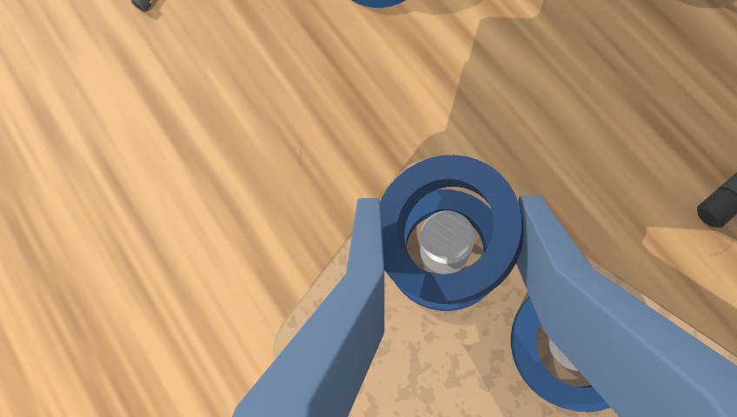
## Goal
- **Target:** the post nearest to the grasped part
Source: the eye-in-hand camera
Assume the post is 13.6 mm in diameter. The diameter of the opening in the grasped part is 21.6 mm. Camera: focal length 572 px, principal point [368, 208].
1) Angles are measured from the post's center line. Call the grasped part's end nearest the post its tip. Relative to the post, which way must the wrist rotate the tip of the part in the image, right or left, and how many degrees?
Left, 15.2 degrees

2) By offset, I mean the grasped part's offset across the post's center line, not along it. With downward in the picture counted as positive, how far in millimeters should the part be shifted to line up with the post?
-1.4 mm

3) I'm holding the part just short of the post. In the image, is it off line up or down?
down
